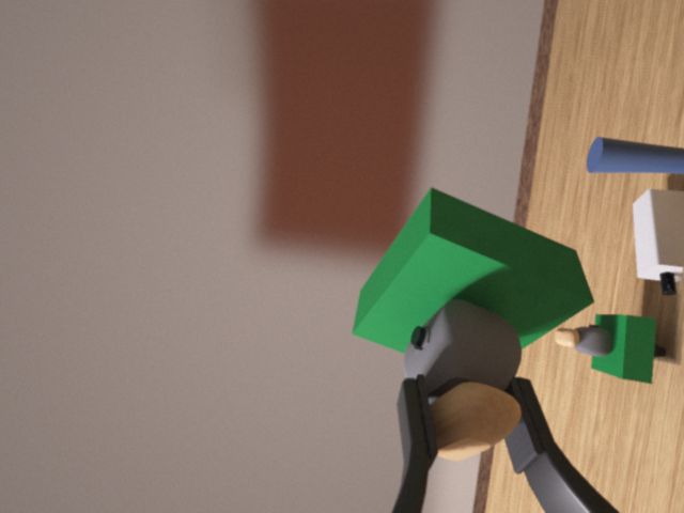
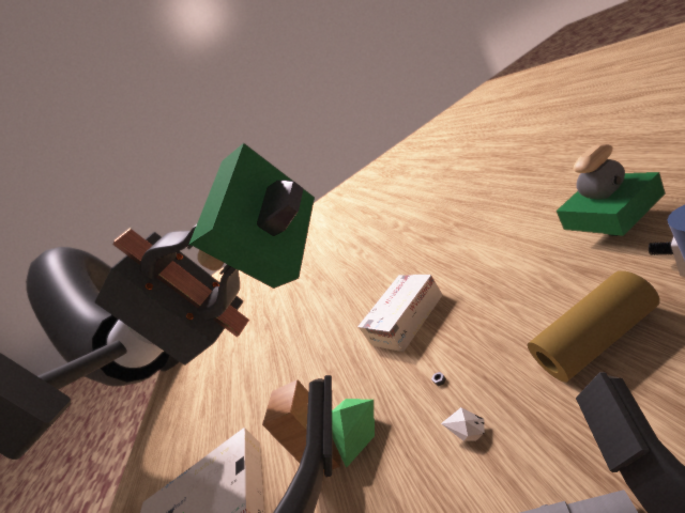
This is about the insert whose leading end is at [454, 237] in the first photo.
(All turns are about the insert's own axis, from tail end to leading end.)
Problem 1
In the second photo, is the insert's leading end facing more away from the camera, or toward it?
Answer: Toward
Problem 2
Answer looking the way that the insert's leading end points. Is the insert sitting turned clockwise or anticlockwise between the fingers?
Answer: Clockwise
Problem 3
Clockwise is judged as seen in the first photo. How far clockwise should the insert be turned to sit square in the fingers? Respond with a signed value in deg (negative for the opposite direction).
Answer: -20
